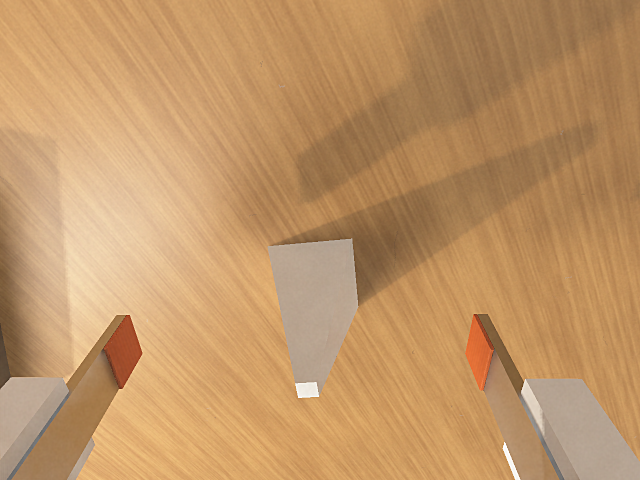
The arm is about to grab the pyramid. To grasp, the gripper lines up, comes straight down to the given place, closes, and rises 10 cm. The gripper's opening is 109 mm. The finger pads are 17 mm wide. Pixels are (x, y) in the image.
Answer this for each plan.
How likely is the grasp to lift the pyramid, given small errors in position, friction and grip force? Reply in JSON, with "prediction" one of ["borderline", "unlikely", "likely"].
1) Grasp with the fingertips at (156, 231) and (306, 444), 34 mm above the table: {"prediction": "unlikely"}
